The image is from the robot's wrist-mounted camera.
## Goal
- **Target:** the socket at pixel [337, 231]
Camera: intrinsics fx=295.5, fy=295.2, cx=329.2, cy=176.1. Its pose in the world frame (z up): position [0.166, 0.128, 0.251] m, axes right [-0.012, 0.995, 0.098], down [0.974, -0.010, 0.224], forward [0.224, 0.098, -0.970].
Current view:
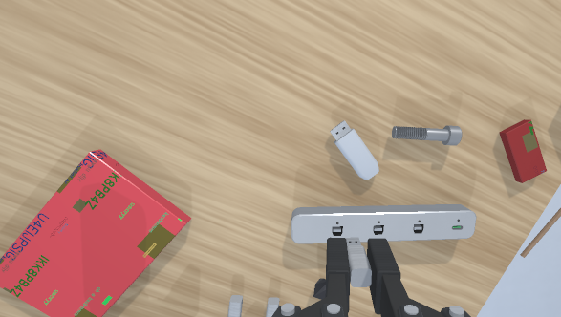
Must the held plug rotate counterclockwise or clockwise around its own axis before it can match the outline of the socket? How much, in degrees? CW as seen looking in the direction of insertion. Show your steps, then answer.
Across its tip, its midline runs from (344, 243) to (358, 242)
Matched to the socket, that would run from (344, 243) to (358, 242)
So it's rolled about 0°
So: 0°

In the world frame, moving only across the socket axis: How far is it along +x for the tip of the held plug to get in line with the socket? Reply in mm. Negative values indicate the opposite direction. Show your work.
Move right ≈ -6.4 mm, along [-0.32, 0.95, 0.00]
Move farther from the camera ≈ 17.2 mm, along [0.95, 0.32, 0.00]
x: -6.4 × -0.32 + 17.2 × 0.95 = 18.4 mm
So: 18.4

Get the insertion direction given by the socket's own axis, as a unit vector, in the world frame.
[0.00, 0.00, -1.00]

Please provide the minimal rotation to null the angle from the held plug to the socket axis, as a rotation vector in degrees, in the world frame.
[-2, -2, 0]

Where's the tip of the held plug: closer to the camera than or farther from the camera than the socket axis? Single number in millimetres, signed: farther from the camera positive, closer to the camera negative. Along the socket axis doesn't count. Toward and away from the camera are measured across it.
-17.2

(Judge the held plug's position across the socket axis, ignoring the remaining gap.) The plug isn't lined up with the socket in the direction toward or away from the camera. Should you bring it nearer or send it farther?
Farther

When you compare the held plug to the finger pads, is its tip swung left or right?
Left
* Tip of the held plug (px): (351, 243)
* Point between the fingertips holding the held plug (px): (356, 255)
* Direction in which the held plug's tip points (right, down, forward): [-0.06, -0.26, 0.96]
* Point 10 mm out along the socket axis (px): (339, 236)
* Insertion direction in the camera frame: [-0.10, -0.22, 0.97]
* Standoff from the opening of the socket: 59.5 mm
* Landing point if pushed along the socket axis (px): (338, 209)
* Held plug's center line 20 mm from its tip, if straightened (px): (358, 260)
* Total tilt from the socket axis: 3°
